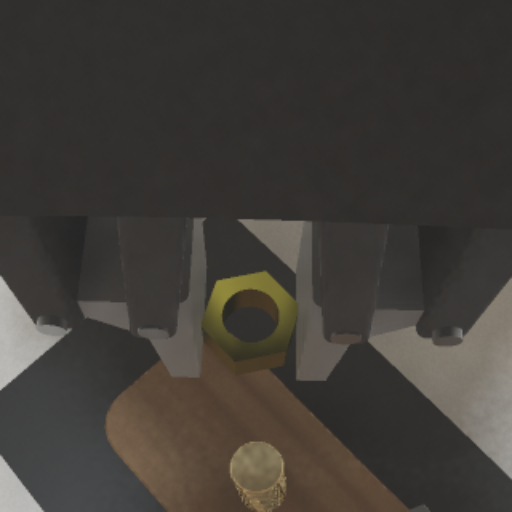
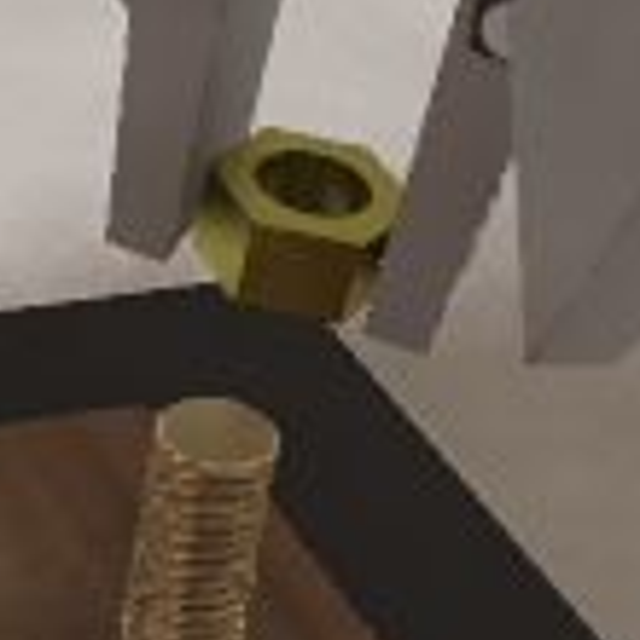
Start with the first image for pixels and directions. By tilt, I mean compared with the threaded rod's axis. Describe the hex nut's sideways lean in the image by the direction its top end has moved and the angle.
Right, 4°
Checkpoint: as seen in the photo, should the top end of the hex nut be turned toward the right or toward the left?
left
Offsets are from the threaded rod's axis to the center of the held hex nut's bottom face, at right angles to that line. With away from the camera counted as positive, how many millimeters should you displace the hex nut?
-25.7 mm
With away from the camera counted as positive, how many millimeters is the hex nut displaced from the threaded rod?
25.7 mm
